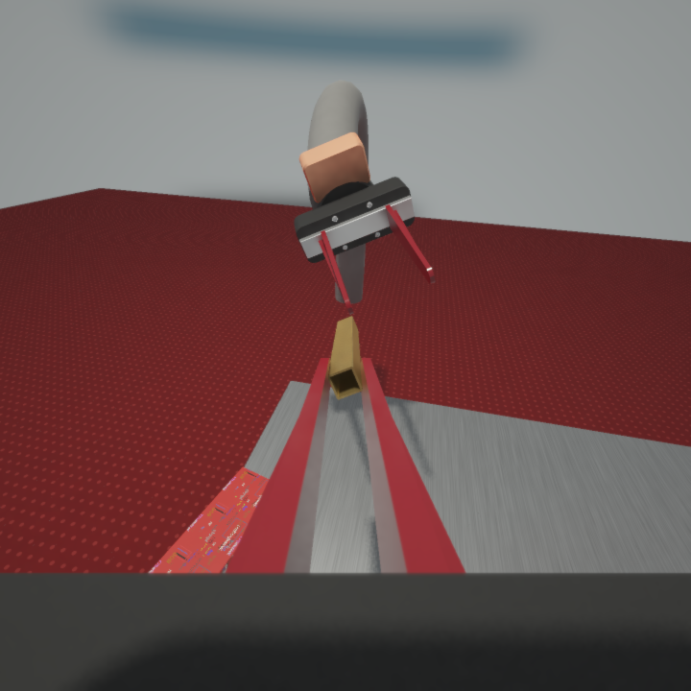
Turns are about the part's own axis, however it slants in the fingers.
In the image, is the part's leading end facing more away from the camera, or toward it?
Away
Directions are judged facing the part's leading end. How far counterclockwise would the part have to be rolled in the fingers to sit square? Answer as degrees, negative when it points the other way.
22.3
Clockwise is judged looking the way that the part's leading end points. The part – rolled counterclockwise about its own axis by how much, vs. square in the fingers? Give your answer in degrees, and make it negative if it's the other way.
22.3
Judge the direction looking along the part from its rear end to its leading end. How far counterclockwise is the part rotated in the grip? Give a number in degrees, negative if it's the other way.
22.3
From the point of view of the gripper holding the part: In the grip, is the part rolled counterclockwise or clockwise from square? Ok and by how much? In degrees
Counterclockwise, 22.3°
